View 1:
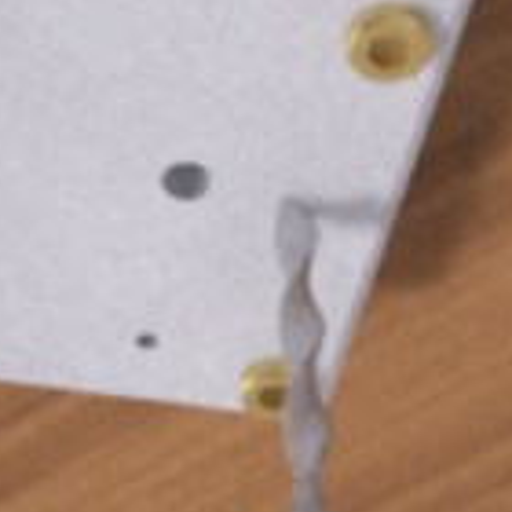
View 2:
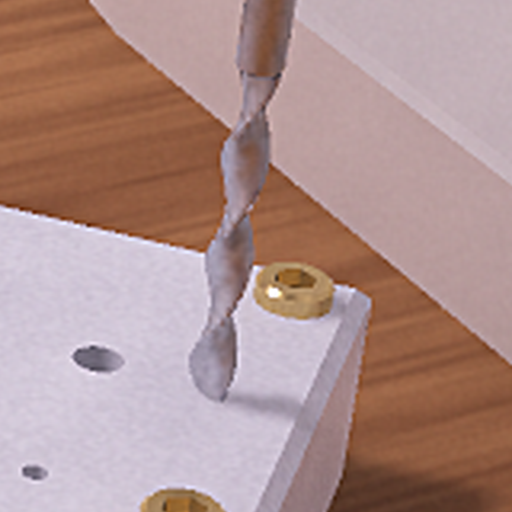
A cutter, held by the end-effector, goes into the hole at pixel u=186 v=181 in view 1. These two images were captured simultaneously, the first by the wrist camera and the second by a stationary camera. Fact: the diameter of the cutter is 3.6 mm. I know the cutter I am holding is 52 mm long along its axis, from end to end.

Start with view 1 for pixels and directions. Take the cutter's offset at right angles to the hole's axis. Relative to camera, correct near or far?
Near
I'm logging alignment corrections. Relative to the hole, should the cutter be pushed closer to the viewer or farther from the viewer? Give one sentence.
It should be pushed closer to the viewer.
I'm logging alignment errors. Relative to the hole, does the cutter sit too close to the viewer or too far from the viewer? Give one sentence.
It sits too far from the viewer.
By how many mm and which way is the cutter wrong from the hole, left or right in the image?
8.4 mm right
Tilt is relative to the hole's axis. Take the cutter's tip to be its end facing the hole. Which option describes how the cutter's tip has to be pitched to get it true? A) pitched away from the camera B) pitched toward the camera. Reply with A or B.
A
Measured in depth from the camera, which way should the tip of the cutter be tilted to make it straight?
Away from the camera
